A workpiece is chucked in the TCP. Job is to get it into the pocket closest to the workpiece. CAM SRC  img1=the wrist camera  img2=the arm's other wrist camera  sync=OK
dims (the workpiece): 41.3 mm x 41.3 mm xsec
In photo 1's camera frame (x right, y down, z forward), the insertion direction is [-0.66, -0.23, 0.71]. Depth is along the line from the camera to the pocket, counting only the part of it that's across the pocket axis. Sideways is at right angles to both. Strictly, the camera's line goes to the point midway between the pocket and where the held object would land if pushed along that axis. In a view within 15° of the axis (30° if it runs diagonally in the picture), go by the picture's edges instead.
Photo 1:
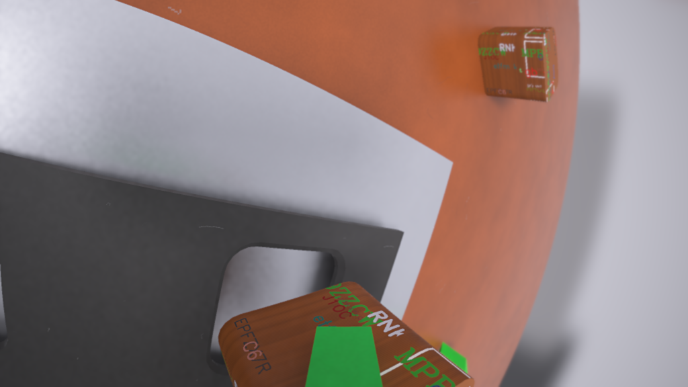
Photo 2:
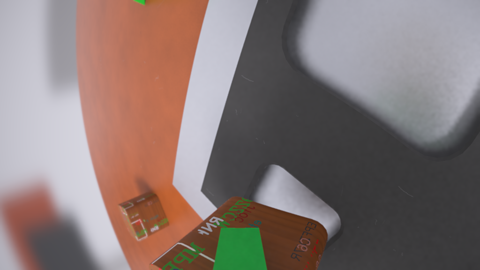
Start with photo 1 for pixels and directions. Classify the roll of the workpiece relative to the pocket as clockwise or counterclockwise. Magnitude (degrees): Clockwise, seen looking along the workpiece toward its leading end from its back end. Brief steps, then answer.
Across its leading end, its midline runs from [230, 377] to [361, 330]
Matched to the pocket, that would run from [229, 356] to [356, 349]
So it's rolled about 23° counterclockwise
So: Counterclockwise, 23°

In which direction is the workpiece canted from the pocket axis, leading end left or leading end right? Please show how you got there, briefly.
Leading end at [300, 354]
10 mm back along its center line: [316, 378]
If it were straight, that would be at [322, 375]
The difference has a component of 6.2 px left
At about 3.72 px/mm, that's 6.2 / 3.72 = 1.7 mm
Its back end leans asin(1.7 / 10) = 10° that way, so its leading end points right
So: Right

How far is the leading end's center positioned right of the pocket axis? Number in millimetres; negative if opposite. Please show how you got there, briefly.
Leading end at [300, 354], pocket at [280, 313]
Gap along the axis ≈ 18.5 mm
Pushed straight in, it lands at [266, 321]
Its miss has a component of 15.3 px left
Scale that way ≈ 3.02 px/mm
Offset = 15.3 / 3.02 = 5.1 mm
So: -5.1
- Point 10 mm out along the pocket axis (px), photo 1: [298, 329]
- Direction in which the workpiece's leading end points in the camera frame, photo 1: [-0.52, -0.28, 0.81]
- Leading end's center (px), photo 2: [270, 247]
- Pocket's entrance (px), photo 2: [283, 220]
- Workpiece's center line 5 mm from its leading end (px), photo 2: [265, 255]
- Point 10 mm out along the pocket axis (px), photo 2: [271, 231]
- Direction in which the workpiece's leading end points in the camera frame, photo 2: [0.52, -0.28, 0.81]
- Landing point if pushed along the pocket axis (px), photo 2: [293, 223]

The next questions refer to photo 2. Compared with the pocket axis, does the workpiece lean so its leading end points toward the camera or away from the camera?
Away
